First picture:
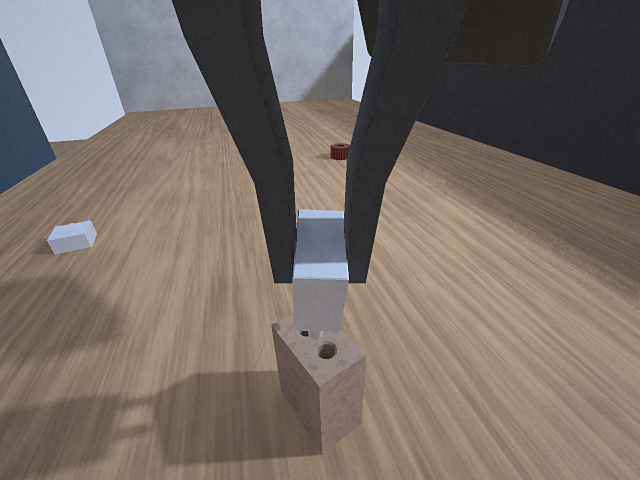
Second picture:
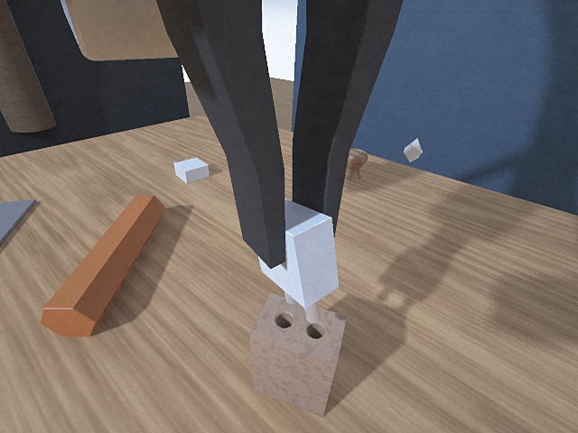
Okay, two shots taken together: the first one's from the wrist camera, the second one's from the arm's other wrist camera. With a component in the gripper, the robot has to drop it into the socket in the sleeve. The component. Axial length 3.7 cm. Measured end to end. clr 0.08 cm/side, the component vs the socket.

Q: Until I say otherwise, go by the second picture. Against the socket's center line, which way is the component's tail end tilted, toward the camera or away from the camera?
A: Away

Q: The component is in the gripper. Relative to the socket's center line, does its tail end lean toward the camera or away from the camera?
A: Away

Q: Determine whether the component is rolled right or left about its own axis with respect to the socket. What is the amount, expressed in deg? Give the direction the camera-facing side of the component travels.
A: 35.3° left

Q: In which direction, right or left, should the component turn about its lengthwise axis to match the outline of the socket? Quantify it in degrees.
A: 35.3° right

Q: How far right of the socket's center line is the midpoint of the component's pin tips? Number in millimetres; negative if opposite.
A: 0.3

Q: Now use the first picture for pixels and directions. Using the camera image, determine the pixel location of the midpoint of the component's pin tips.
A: (315, 317)

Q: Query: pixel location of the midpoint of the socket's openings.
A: (316, 338)

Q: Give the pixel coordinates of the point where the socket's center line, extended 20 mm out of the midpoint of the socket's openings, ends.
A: (314, 296)

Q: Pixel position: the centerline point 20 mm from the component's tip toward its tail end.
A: (318, 280)

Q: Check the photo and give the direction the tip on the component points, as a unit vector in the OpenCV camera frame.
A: [-0.05, 0.71, 0.70]

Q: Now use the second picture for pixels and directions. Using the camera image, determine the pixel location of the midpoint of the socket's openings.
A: (300, 324)

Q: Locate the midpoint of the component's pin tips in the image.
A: (302, 308)

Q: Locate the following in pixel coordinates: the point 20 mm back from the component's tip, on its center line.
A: (294, 260)

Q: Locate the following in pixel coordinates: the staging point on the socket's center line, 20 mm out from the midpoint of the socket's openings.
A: (304, 287)

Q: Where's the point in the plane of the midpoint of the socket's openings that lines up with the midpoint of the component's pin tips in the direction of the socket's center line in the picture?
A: (300, 325)

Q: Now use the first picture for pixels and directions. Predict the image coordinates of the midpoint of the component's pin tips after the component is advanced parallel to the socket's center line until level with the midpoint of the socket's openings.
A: (316, 337)

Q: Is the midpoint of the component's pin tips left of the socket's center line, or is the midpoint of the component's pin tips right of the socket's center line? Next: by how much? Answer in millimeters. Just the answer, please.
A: 0.2 mm right

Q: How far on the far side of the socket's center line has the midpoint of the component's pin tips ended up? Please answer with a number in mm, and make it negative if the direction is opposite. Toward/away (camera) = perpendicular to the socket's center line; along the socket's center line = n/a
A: 0.7

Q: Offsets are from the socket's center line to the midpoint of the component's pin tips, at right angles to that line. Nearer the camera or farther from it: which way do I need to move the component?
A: Nearer the camera.
